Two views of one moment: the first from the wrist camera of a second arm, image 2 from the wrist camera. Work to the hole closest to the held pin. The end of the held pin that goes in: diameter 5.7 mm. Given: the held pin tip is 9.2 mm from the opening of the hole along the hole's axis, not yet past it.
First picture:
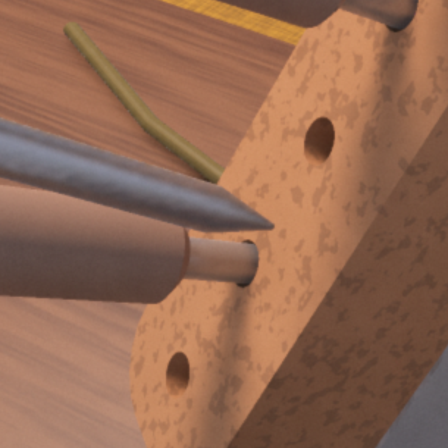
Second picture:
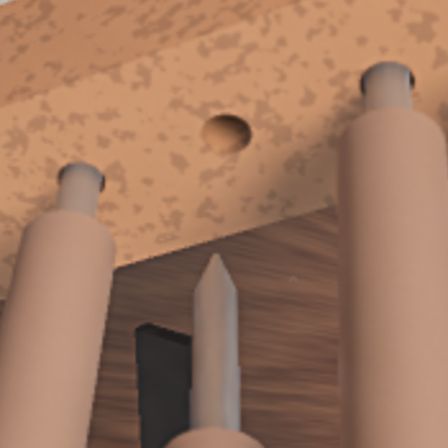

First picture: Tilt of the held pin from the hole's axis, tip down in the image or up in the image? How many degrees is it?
7° down
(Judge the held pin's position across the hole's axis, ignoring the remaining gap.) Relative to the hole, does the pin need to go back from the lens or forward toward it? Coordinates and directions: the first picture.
Back from the lens, 7 mm.
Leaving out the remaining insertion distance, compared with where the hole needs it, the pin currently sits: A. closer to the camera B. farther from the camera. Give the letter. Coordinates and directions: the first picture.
A
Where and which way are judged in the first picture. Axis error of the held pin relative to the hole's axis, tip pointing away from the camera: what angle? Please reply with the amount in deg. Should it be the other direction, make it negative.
-1
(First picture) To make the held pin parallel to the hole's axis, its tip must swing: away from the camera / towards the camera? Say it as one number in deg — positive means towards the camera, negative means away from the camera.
-1
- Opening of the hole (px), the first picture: x=319, y=141
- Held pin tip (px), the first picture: x=272, y=226
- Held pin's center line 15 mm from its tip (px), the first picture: x=163, y=195
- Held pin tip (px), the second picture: x=215, y=255
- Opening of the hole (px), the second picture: x=226, y=134
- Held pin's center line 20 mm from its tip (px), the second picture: x=215, y=353
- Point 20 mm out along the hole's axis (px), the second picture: x=218, y=237
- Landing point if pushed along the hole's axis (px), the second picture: x=219, y=209
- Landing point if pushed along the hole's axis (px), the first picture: x=332, y=234
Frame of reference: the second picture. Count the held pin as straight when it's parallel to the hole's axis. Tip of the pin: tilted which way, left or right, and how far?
3° to the left
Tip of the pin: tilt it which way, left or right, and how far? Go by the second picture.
3° to the right
